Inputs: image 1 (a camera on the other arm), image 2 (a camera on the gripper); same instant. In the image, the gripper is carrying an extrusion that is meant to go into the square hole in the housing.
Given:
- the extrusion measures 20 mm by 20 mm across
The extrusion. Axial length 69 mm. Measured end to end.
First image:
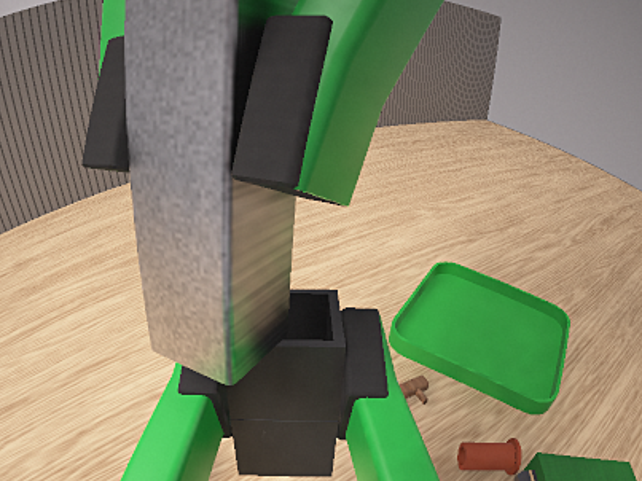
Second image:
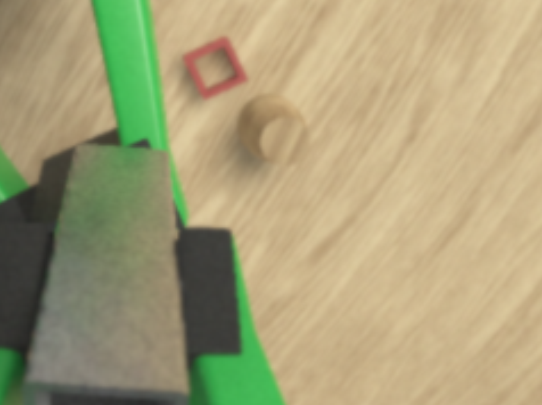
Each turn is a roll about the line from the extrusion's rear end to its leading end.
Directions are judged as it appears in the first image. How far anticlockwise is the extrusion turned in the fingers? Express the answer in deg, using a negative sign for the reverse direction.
-3
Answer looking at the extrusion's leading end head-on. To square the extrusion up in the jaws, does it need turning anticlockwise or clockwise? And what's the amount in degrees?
Clockwise, 3 degrees
